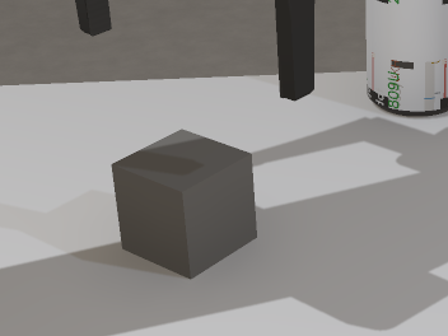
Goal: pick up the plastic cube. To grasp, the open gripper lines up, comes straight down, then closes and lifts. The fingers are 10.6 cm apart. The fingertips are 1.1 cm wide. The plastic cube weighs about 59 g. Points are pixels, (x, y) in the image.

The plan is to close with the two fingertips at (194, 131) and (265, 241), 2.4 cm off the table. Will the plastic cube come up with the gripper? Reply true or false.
false
